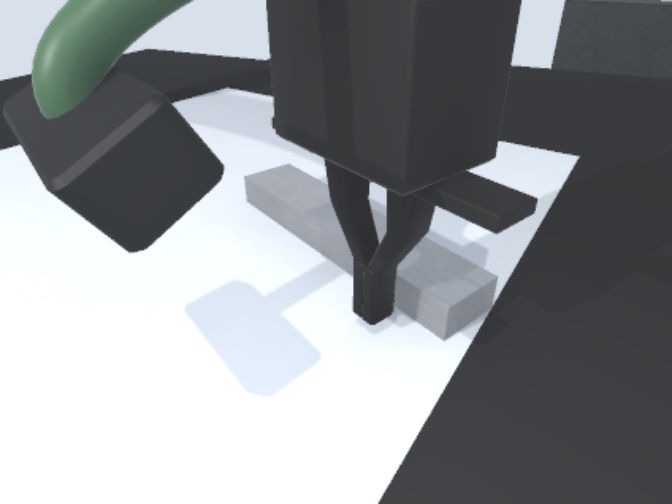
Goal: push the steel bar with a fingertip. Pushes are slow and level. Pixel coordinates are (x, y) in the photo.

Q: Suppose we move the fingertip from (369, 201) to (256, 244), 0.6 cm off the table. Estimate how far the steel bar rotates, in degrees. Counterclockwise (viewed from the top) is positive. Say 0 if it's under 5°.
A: 40
